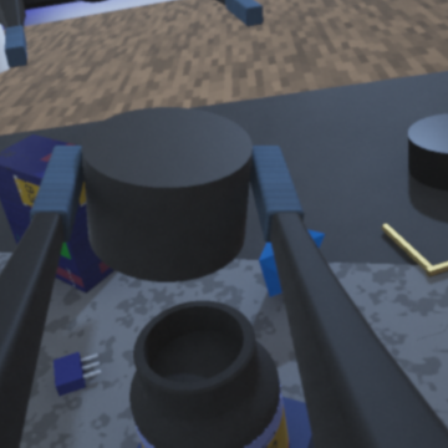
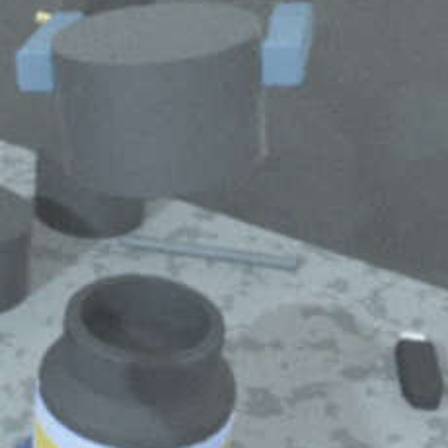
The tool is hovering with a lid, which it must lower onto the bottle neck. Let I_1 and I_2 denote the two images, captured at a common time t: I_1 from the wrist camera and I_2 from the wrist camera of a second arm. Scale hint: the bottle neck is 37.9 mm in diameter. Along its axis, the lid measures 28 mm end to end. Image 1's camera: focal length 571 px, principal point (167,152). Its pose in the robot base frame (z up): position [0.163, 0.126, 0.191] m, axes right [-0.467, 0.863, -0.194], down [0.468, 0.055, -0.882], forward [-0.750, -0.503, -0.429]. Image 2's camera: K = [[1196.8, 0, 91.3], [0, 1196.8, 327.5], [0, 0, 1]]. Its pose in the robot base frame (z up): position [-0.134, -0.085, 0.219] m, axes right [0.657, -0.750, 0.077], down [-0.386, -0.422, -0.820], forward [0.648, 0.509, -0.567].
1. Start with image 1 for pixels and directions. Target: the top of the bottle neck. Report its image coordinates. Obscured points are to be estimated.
(193,341)
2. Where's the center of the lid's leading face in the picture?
(167,230)
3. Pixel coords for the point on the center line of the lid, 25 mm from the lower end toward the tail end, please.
(167,150)
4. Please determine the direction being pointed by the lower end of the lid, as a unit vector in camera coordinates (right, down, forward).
[0.00, 0.88, 0.48]
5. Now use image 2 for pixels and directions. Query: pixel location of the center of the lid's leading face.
(164,158)
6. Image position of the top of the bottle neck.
(145,315)
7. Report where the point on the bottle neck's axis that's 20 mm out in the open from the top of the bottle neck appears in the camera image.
(154,241)
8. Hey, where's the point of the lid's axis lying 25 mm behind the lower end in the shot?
(156,43)
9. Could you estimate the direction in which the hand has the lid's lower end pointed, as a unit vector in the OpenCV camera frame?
[0.10, 0.87, 0.49]
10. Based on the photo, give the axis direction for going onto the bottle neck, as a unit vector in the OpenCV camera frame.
[-0.08, 0.82, 0.57]
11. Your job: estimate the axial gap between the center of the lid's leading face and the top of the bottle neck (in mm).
40.9 mm
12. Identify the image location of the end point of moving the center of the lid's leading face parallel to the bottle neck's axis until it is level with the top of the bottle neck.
(145,316)
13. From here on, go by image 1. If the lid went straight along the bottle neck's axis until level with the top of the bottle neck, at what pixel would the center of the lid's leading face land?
(192,340)
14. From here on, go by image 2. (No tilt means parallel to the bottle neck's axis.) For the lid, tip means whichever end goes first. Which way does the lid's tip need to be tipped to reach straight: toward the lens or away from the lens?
Away from the lens, by 4°.
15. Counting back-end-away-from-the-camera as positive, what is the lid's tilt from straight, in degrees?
4 degrees
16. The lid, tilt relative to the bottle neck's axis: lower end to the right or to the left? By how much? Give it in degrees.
right, 11 degrees
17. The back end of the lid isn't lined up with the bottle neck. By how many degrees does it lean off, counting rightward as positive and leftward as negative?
-11°
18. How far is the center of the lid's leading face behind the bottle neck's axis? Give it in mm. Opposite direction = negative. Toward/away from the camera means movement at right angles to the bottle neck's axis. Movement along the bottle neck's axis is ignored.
-0.4
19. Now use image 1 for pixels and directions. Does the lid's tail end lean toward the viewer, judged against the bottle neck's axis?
yes
